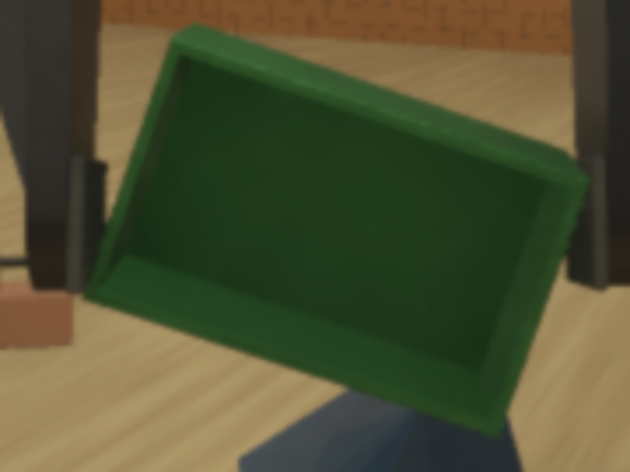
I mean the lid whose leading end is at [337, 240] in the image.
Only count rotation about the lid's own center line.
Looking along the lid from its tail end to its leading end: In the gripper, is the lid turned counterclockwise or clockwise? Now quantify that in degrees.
19° counterclockwise

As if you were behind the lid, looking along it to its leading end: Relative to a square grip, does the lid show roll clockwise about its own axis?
No
